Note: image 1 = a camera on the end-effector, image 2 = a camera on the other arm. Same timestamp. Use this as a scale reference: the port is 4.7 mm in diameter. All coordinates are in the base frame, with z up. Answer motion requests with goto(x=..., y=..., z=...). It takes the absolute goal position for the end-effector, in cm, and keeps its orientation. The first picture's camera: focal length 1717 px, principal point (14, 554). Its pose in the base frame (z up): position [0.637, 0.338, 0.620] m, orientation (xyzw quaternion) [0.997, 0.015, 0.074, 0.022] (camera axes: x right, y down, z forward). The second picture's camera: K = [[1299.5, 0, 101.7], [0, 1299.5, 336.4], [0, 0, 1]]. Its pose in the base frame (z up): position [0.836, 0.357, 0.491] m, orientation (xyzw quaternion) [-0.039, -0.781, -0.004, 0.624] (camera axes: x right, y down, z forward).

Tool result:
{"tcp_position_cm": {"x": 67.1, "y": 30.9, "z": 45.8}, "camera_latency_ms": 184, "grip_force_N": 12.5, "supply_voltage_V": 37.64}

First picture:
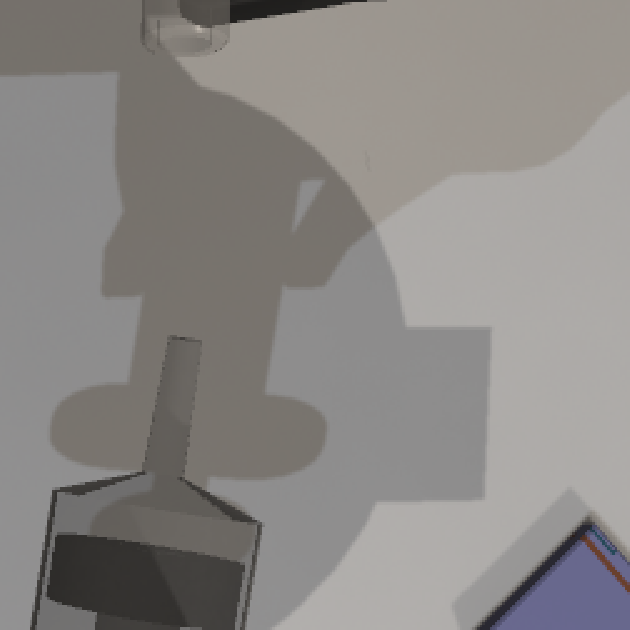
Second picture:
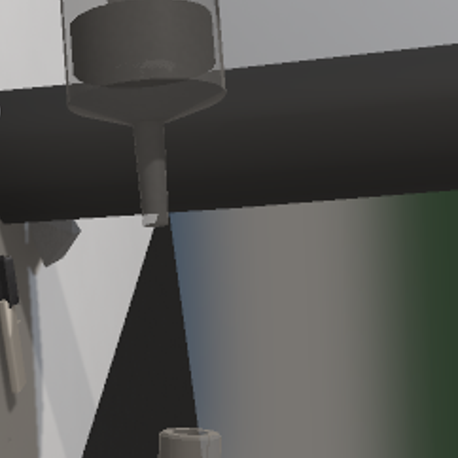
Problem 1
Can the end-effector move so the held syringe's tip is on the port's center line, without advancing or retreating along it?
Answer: goto(x=66.9, y=30.9, z=46.3)
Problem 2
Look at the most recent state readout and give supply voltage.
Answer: 37.64 V
